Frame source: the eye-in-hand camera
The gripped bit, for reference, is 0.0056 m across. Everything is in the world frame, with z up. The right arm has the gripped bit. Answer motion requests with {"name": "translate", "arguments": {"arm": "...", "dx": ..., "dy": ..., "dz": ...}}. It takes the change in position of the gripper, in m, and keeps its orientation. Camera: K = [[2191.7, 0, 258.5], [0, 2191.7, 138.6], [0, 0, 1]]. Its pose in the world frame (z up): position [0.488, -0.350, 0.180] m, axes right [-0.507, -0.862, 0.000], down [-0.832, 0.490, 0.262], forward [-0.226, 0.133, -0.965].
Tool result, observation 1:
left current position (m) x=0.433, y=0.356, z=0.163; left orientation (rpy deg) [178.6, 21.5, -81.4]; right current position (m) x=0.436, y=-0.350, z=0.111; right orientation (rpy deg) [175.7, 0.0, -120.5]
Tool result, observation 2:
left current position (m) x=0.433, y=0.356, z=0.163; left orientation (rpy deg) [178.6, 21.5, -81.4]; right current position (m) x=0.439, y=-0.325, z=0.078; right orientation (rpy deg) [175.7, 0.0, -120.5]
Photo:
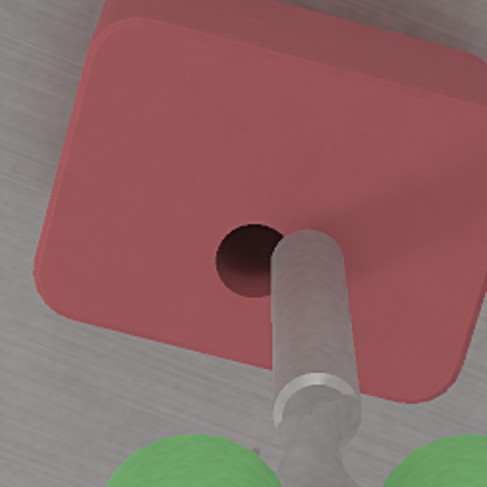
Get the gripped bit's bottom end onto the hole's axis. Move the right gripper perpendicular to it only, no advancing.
{"name": "translate", "arguments": {"arm": "right", "dx": 0.002, "dy": 0.003, "dz": 0.000}}
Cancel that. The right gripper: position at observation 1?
x=0.436, y=-0.350, z=0.111
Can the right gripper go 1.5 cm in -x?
{"name": "translate", "arguments": {"arm": "right", "dx": -0.015, "dy": 0.000, "dz": 0.000}}
